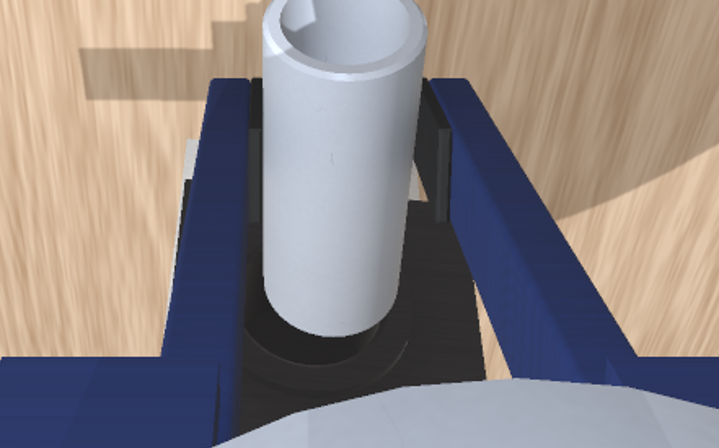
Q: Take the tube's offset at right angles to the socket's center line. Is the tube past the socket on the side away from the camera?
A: No
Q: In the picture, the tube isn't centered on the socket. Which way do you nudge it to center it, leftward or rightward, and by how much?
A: Leftward, 3 mm
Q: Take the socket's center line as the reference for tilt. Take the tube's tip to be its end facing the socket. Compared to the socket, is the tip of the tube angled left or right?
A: Right.
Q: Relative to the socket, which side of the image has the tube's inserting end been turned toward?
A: Right
